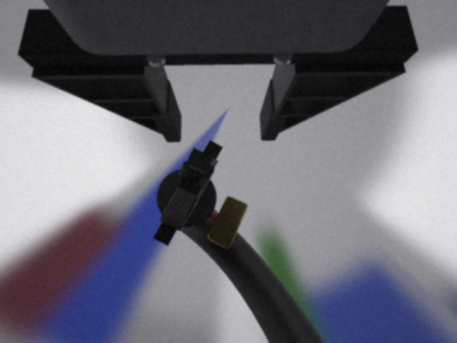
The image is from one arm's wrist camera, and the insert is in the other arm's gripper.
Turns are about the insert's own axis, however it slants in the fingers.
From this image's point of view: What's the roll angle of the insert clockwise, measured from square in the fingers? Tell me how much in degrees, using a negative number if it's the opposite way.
-5
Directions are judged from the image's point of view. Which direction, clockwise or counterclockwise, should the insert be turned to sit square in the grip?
Clockwise
